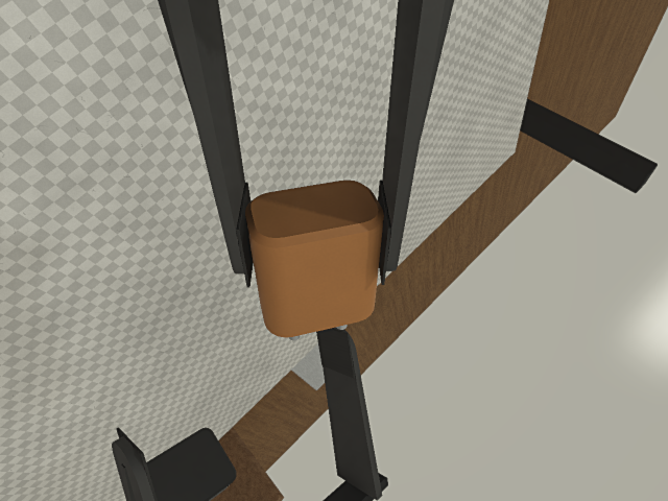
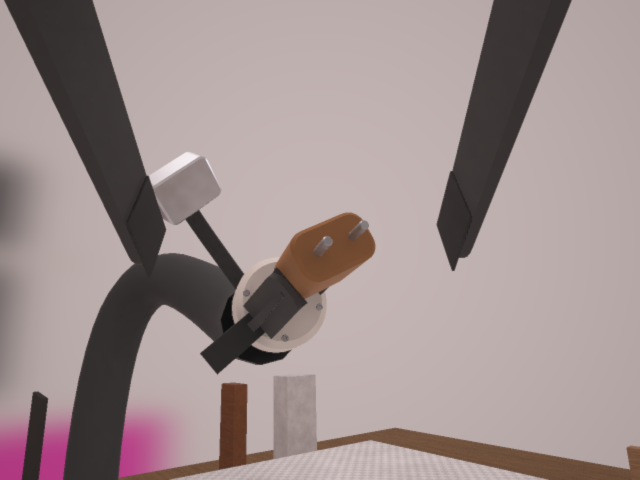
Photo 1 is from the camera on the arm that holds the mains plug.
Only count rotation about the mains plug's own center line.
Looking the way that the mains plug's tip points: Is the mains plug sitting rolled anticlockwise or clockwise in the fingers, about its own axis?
Anticlockwise
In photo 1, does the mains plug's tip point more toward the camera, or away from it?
Away
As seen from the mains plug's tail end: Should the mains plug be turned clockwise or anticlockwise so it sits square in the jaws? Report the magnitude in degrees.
Clockwise, 14 degrees
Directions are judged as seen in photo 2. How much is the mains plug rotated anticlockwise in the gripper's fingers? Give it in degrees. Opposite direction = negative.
-14
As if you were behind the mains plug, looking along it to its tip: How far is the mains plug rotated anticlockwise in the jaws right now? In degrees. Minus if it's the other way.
14
